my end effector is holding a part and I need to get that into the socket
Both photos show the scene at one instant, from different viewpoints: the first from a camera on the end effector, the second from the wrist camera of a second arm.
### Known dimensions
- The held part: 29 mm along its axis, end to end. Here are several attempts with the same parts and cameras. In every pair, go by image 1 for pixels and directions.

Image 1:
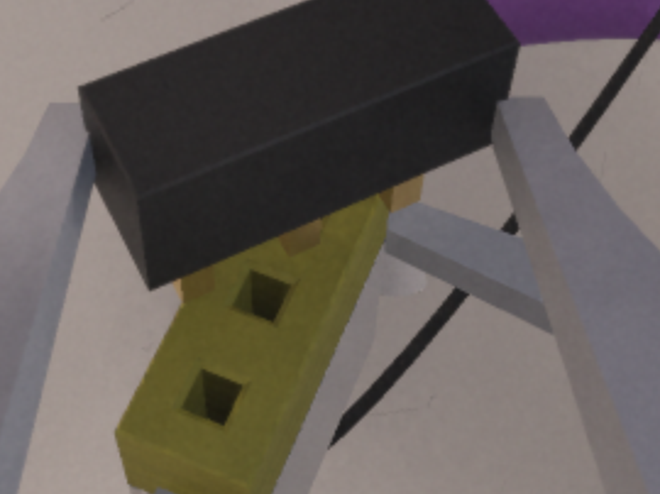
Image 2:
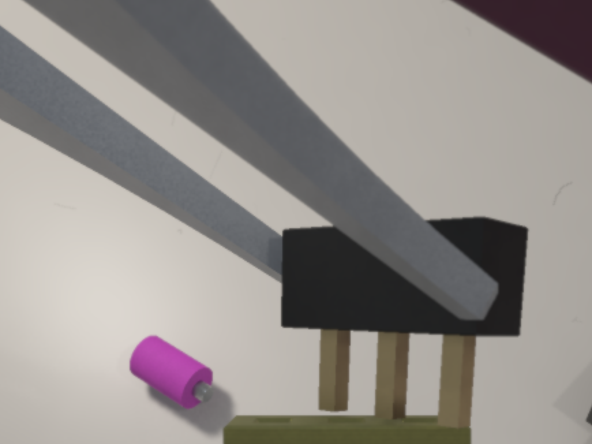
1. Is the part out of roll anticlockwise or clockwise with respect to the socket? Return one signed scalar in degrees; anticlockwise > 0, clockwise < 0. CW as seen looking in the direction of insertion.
-40

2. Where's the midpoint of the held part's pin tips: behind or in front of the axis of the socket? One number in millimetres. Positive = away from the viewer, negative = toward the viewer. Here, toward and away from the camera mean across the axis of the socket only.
6

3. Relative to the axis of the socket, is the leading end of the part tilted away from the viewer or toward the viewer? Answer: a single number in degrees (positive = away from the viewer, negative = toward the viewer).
-2

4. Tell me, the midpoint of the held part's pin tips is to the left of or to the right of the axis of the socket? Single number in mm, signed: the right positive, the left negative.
4

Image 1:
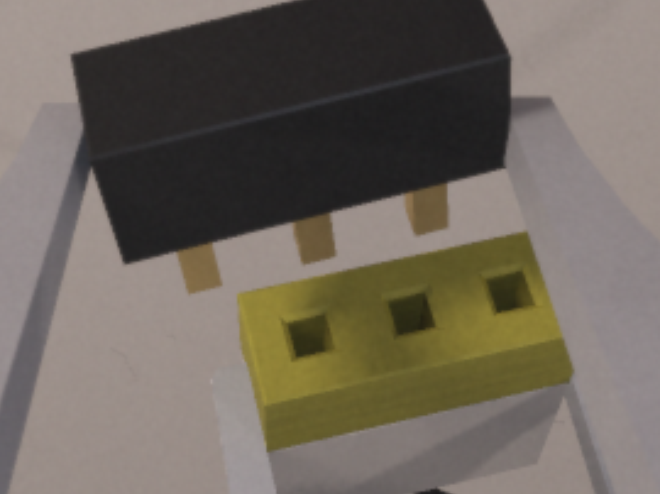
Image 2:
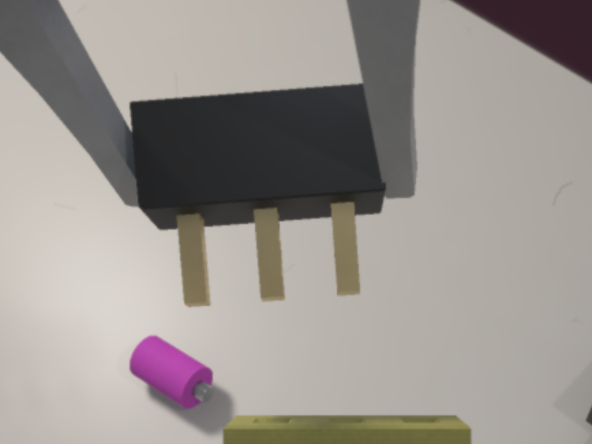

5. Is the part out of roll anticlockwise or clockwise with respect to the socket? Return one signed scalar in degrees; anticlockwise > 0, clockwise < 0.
0

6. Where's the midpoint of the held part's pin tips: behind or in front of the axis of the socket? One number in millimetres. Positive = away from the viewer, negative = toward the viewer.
-4

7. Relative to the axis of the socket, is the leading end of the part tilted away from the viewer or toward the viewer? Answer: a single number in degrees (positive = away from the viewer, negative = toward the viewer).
-6

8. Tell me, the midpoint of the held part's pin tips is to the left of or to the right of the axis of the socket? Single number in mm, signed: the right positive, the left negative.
-11

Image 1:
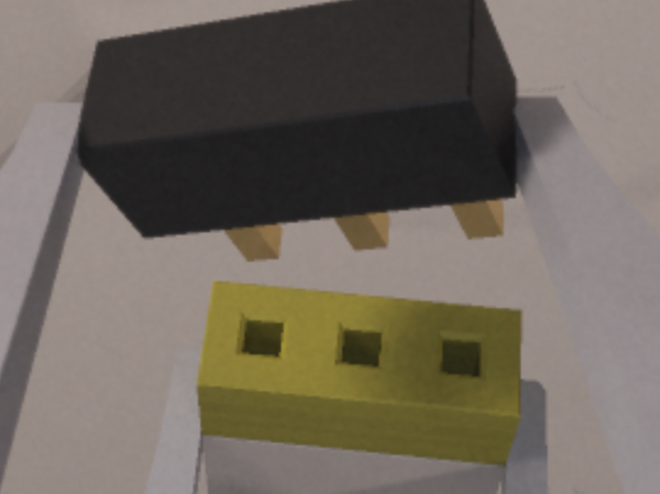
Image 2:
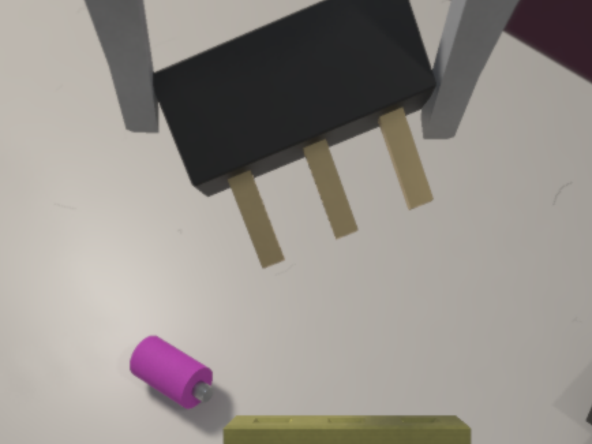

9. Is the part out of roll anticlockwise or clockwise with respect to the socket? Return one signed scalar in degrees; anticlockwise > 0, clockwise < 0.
0

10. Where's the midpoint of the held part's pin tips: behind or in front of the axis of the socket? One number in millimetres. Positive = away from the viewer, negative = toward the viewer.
-2

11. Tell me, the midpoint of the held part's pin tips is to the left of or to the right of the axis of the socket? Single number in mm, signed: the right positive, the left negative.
0

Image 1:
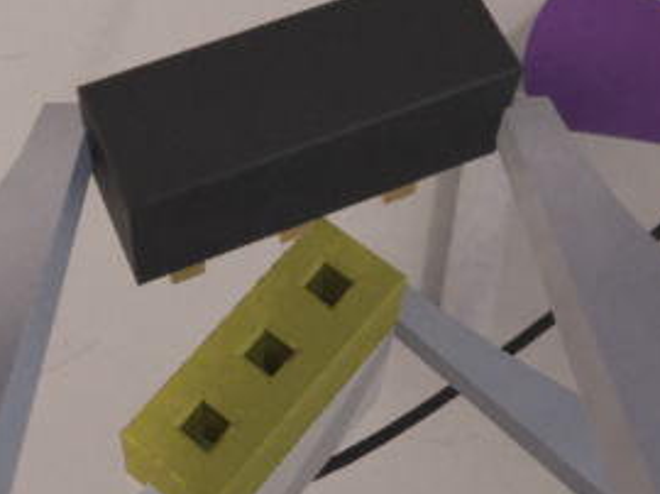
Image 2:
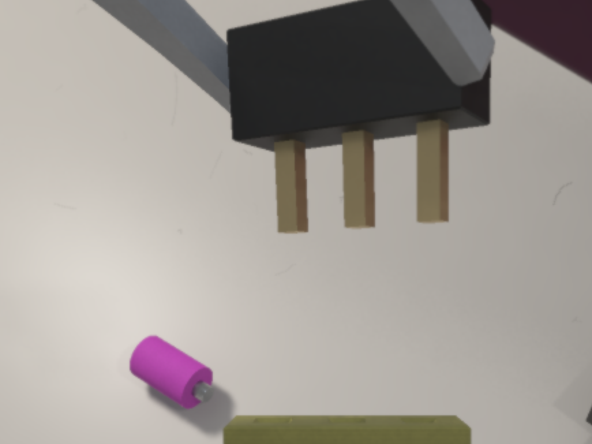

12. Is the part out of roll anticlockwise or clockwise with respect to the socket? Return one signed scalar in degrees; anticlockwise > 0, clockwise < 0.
-28

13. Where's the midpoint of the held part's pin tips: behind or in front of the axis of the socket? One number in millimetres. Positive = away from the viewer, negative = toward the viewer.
2

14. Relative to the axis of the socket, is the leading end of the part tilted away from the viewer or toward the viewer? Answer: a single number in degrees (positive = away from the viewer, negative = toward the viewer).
2

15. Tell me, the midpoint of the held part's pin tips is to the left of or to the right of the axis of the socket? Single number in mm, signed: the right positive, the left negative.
1
